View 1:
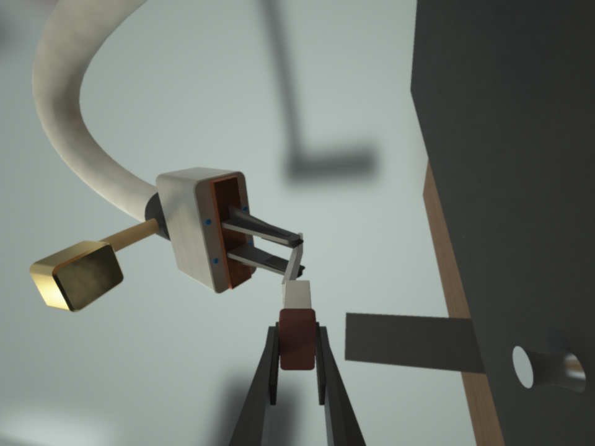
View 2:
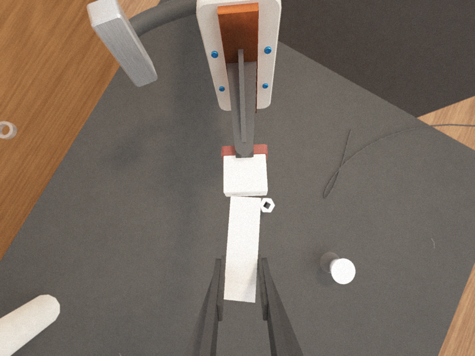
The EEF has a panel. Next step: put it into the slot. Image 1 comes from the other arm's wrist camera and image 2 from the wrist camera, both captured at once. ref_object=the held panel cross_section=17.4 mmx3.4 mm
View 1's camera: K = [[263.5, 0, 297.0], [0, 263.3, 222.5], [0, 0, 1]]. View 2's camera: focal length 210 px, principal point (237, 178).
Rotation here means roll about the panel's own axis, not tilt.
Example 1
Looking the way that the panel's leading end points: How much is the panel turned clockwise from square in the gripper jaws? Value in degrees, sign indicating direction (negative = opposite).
-4
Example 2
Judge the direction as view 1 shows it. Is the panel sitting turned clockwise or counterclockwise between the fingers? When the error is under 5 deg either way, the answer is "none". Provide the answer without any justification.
none
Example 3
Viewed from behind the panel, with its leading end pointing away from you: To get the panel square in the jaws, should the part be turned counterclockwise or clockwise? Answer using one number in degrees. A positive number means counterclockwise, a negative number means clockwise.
-4
